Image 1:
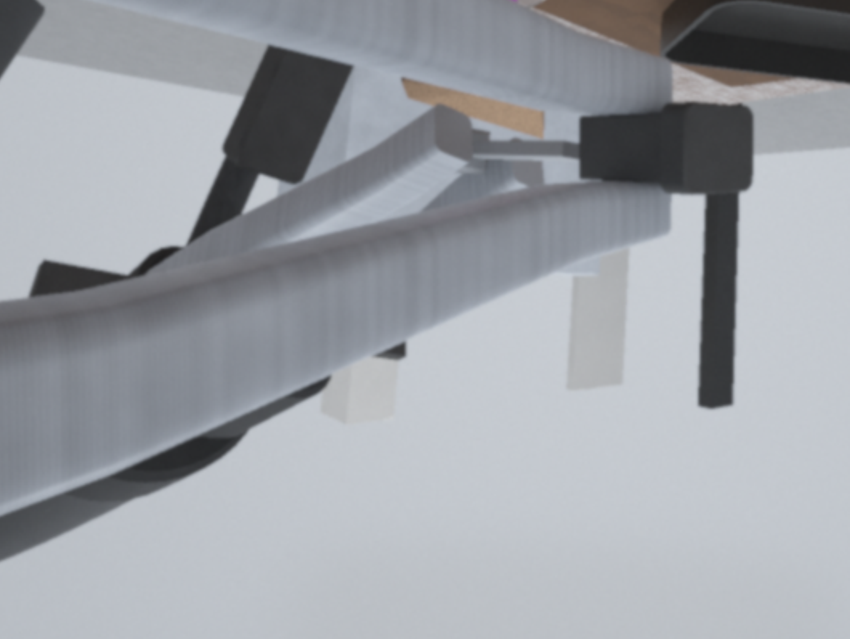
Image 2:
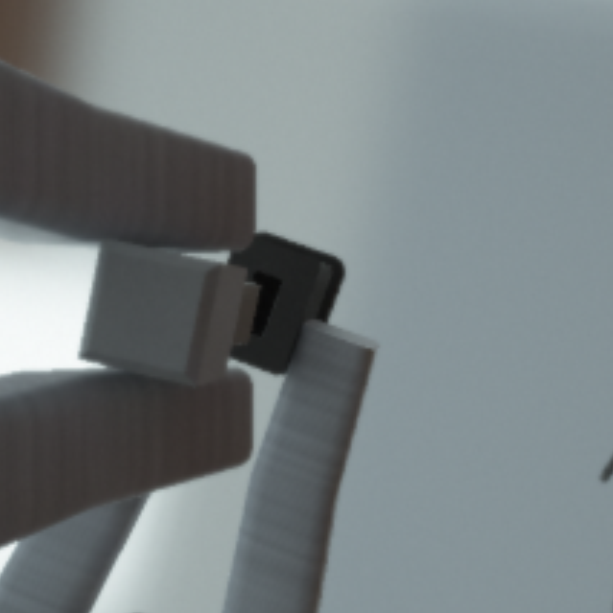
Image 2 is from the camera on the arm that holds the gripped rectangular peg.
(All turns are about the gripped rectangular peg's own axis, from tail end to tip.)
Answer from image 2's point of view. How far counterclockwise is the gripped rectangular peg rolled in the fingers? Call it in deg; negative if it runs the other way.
-11

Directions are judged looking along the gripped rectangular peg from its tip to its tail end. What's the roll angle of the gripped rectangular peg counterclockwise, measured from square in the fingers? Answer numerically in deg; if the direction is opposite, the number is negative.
11

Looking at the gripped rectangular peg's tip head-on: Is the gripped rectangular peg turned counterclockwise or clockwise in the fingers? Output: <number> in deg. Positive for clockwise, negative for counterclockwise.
-11

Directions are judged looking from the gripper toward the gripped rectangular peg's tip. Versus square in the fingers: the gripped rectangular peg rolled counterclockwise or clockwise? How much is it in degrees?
clockwise, 11°
